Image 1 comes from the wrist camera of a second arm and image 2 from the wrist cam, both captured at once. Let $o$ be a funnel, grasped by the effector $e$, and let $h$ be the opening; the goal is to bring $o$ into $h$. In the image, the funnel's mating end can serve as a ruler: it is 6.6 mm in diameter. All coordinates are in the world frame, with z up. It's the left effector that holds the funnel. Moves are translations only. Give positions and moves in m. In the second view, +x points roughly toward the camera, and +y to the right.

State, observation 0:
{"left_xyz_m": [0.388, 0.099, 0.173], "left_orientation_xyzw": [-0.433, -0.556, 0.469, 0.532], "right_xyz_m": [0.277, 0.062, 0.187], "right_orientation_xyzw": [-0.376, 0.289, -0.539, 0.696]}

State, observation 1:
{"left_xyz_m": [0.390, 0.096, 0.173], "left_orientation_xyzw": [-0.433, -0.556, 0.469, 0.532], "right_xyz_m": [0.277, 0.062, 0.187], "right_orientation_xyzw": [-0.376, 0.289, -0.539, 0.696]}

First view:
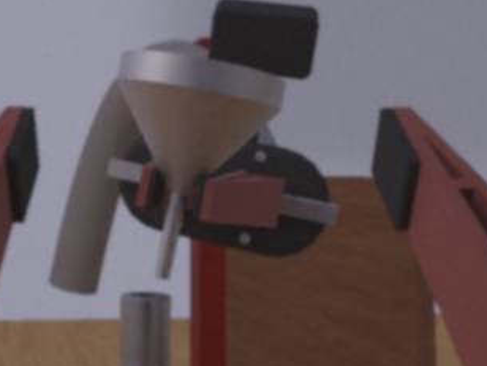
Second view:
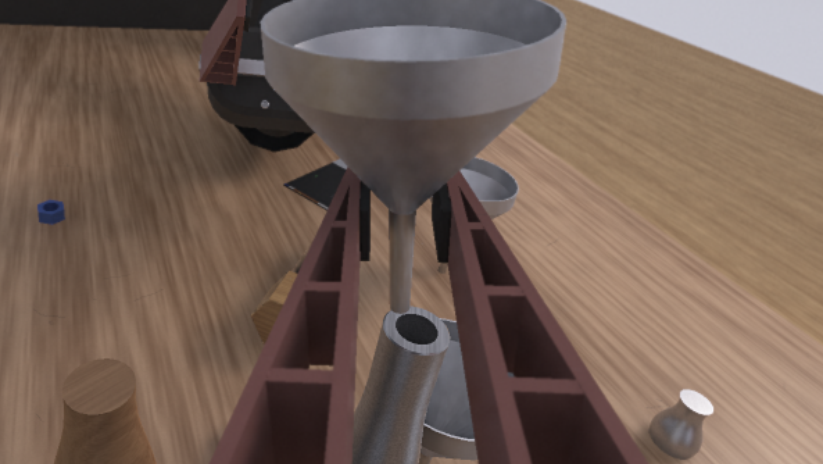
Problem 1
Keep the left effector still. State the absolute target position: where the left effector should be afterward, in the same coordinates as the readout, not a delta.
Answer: [0.390, 0.096, 0.173]

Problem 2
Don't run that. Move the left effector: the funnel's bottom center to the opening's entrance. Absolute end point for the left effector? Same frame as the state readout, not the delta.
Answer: [0.390, 0.102, 0.167]
